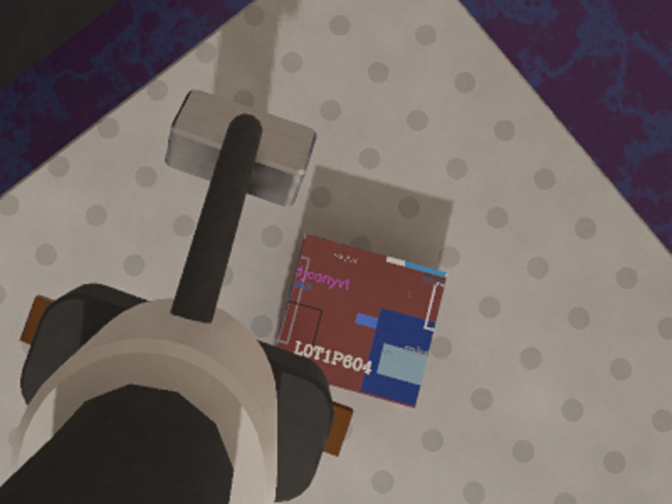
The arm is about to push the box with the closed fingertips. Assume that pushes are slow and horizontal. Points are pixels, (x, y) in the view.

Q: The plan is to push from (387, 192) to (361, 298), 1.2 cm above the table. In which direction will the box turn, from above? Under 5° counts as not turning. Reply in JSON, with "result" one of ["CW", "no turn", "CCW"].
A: {"result": "no turn"}
